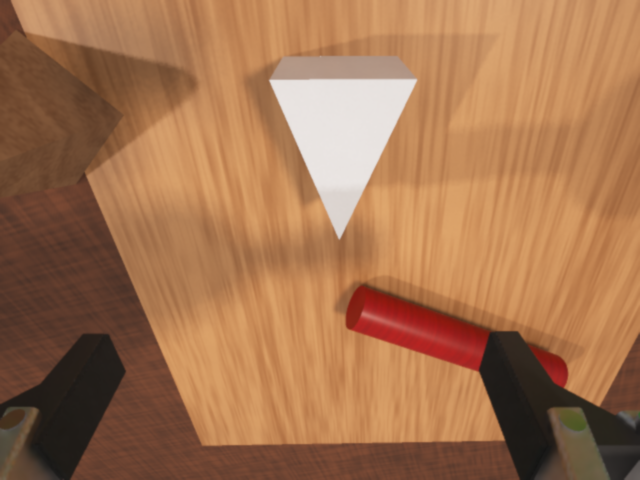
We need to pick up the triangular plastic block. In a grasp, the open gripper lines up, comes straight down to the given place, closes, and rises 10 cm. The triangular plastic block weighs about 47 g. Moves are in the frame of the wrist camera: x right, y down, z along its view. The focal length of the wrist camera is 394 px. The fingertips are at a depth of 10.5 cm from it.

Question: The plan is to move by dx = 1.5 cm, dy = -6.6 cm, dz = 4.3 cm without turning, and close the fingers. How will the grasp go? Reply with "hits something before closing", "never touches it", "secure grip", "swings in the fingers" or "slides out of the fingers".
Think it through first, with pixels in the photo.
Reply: Open fingertips: (216, 148) and (476, 142)
Their height above the table: 2.1 cm
Way in: clear.
The fingers overlap it by 2.1 cm from their tips.
Width at the pads: 2.7 cm
Once gripped, the pads press on it about 20° from head-on.
Weight: about 47 g
Center of mass: (340, 122), 0.9 cm horizontally from the middle of where it's gripped
The pads can hold that.
Answer: secure grip

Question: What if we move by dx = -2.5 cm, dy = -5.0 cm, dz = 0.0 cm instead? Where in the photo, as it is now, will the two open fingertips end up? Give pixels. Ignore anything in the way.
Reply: (25, 168) and (387, 160)

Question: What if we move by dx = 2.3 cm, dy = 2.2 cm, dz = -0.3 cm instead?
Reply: (198, 439) and (575, 440)
